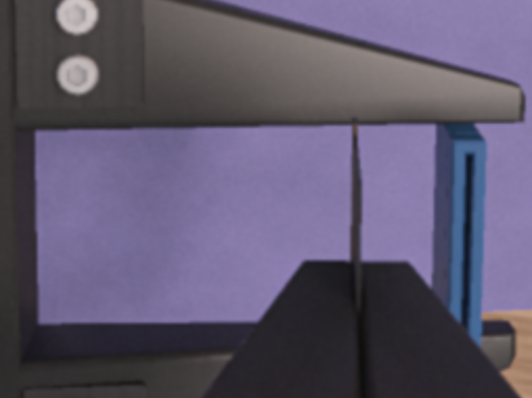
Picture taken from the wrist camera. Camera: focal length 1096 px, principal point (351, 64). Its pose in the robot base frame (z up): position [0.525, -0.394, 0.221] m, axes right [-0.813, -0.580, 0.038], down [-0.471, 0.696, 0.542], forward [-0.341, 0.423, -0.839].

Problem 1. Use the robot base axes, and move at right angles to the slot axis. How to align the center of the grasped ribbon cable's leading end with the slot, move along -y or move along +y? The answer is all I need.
-y

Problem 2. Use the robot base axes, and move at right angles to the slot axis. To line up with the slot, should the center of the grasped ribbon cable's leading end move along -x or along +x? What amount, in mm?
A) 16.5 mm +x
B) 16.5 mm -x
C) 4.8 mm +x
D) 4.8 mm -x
B

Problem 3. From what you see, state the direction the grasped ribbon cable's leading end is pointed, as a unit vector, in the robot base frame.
[-0.26, 0.33, -0.91]

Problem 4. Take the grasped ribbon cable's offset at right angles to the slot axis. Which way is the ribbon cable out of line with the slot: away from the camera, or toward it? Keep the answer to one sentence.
It is out of line toward the camera.

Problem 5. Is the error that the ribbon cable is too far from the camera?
No

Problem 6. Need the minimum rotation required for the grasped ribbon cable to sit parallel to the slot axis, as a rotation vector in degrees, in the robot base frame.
[1, 1, 0]

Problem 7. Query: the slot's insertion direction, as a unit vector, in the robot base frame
[-0.26, 0.34, -0.90]

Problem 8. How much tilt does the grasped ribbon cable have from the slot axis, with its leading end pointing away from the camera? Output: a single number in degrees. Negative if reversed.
-0.9

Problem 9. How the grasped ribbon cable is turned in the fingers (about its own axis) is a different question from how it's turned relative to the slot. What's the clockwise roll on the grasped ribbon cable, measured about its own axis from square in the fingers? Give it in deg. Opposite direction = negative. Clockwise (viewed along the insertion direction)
0.0

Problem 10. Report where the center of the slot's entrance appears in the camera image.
(466, 256)

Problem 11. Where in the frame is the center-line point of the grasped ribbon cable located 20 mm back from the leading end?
(355, 280)

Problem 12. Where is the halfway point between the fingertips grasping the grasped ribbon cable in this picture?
(355, 283)

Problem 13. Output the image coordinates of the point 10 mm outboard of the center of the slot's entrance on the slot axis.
(475, 279)

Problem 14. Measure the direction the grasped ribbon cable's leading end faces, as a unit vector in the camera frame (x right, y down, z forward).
[-0.02, -0.15, 0.99]

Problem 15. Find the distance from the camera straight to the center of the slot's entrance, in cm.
15.2 cm

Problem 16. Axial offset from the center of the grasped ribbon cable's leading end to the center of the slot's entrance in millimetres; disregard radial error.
10.5 mm

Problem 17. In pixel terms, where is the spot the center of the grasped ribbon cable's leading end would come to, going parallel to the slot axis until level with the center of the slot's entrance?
(351, 204)

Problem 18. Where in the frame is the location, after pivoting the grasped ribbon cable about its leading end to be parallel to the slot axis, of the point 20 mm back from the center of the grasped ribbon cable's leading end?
(355, 277)
